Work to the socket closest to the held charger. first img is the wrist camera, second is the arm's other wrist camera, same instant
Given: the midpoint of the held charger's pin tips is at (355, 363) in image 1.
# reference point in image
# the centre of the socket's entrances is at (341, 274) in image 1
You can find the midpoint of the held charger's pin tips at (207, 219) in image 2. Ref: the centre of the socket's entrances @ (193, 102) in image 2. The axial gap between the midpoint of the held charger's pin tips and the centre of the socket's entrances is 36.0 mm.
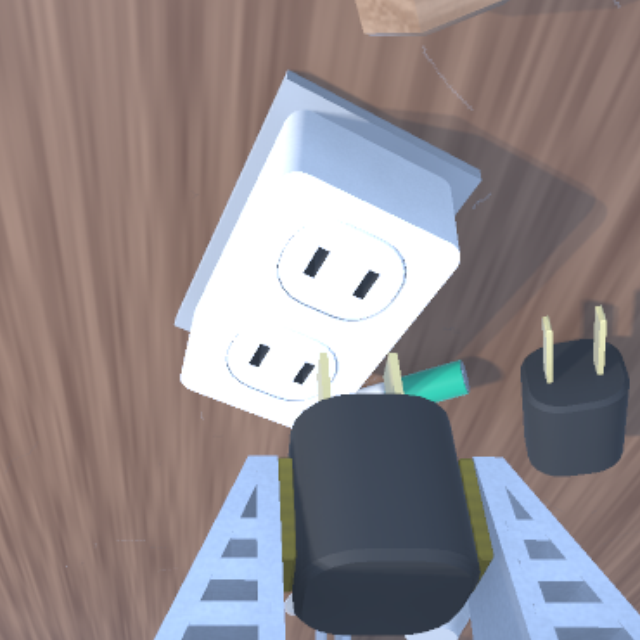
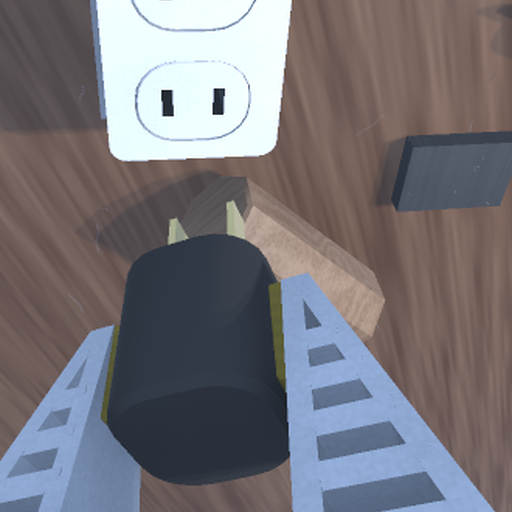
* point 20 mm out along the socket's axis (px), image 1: (339, 332)
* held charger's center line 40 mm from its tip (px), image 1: (377, 548)
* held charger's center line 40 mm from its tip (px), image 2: (205, 385)
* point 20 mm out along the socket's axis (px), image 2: (200, 149)
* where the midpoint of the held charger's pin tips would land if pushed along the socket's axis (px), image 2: (193, 125)
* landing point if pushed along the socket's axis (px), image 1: (356, 250)
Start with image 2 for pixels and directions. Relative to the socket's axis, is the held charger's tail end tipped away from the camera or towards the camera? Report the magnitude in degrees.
towards, 1°
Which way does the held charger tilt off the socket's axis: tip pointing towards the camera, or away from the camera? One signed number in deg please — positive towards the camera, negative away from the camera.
-1
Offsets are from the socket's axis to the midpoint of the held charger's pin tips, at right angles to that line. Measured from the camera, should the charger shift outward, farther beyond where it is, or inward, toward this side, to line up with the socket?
Inward
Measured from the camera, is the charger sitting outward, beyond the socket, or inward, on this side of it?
Outward
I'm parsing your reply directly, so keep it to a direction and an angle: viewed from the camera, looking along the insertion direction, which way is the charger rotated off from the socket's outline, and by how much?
counterclockwise 23°
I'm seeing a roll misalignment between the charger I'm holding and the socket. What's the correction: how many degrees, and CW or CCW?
23° CW
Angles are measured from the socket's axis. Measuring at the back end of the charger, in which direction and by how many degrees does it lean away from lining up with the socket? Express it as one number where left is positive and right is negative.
+6°
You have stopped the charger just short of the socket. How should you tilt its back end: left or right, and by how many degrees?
Right, 6°
